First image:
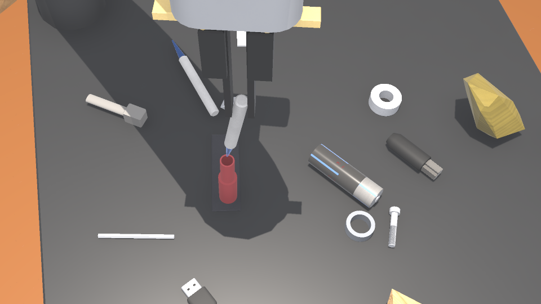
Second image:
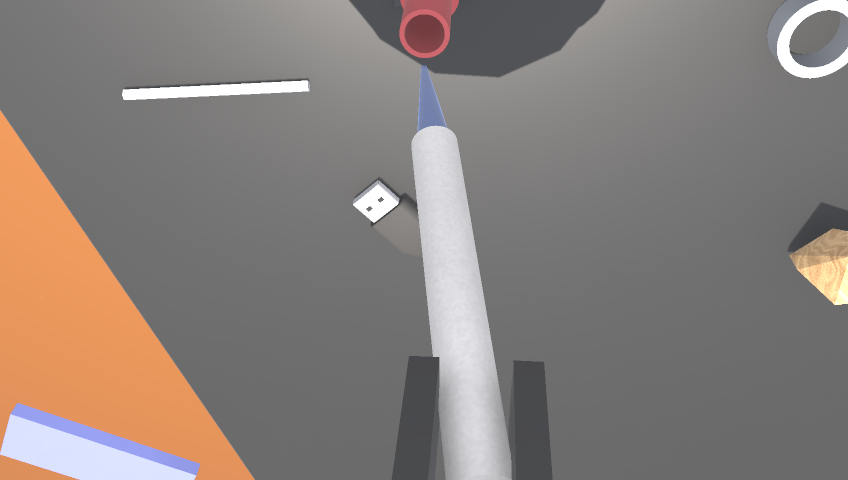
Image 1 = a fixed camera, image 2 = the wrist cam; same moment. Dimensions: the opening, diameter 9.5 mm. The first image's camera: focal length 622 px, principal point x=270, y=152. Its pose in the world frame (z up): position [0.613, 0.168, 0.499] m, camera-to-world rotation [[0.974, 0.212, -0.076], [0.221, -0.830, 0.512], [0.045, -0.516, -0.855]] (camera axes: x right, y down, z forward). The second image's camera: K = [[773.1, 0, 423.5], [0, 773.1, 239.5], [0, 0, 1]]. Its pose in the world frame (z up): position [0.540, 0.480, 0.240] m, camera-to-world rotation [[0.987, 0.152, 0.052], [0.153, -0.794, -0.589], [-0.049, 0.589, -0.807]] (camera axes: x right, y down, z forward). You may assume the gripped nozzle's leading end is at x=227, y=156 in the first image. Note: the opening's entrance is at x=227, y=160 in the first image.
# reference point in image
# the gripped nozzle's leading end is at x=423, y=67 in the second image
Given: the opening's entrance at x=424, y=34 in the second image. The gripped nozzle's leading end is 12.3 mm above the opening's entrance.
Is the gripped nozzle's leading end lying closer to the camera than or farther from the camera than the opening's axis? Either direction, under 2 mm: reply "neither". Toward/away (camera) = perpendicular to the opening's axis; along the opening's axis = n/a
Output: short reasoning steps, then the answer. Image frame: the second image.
The second image: leading end at x=423, y=67, opening at x=424, y=34
The first image: leading end at x=227, y=156, opening at x=227, y=160
Let g be the gap along the axis, d the offset away from the second image's camera, and s the offset to the right in the second image
s ≈ 0.8 mm
In the second image it looks 7.2 mm out along the axis: 0.36 g + 0.93 d - 0.01 s = 7.2
In the first image it looks 3.6 mm out along the axis: 0.5 g - 0.84 d - 0.21 s = 3.6
Solving: g = 12.5 mm, d = 2.9 mm
So: Farther
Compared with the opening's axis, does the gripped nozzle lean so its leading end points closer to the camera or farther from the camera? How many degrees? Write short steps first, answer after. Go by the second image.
If it were straight, the gripped nozzle would be seen about 24° from end-on
It's seen about 33° from end-on
Its back end leans 33 - 24 = 9° farther from the camera, so its leading end points closer to the camera
So: Closer, 9°
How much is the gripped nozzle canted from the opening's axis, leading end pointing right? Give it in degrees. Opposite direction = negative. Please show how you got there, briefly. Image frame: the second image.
Leading end at x=423, y=67
50 mm back along its center line: x=445, y=222
If it were straight, that would be at x=409, y=185
The difference has a component of 40.4 px right
At about 5.66 px/mm, that's 40.4 / 5.66 = 7.1 mm
Its back end leans asin(7.1 / 50) = 8° that way, so its leading end points left
So: -8
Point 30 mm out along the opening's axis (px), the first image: x=226, y=140
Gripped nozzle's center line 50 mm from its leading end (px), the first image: x=233, y=131
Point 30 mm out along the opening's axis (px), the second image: x=417, y=89
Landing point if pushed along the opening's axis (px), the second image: x=426, y=46
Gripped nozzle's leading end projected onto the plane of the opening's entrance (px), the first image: x=227, y=163
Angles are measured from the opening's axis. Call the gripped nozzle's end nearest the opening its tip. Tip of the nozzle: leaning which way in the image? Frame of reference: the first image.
Left
